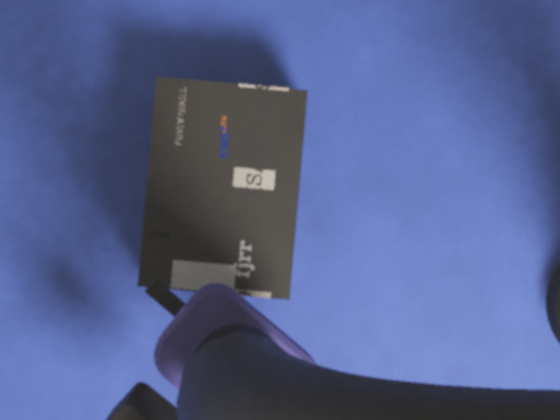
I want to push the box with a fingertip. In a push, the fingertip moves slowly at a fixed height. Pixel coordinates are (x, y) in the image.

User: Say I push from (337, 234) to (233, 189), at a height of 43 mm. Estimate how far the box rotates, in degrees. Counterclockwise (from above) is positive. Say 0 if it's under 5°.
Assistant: 0

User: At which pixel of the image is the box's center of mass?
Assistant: (222, 188)
